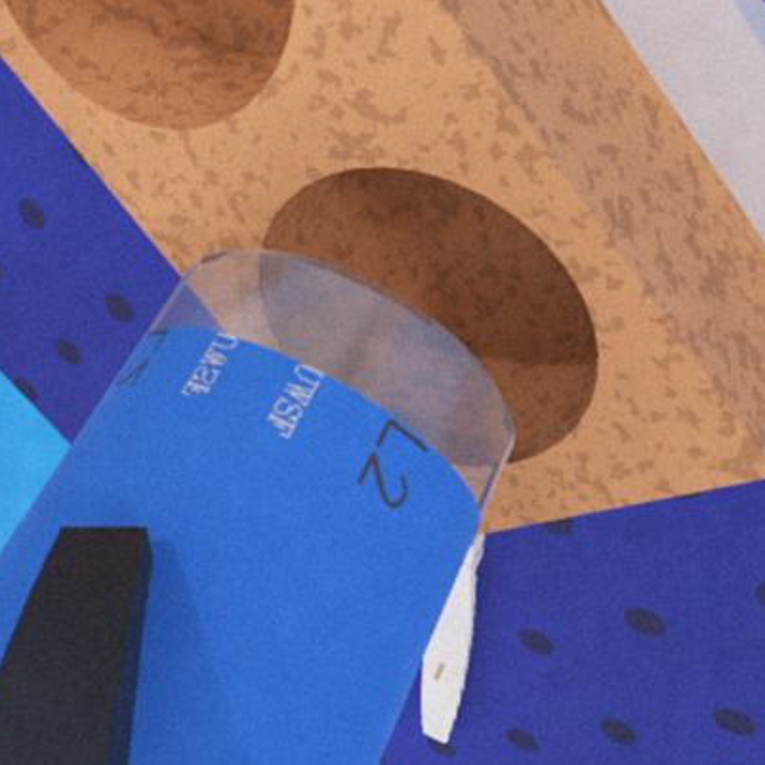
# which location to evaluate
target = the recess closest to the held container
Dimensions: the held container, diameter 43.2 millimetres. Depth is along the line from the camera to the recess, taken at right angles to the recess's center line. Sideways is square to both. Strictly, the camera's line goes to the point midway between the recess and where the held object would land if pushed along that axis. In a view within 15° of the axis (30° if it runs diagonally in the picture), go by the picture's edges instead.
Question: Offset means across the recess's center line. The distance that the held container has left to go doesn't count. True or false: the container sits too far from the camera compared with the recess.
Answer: True
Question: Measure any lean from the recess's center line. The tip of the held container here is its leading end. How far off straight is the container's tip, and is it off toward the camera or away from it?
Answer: 19°, toward the camera
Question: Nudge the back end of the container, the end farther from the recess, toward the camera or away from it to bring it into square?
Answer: Toward the camera
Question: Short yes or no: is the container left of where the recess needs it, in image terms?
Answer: Yes
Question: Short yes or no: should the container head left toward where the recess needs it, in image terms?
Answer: No
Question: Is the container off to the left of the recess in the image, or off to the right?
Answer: It's off to the left.
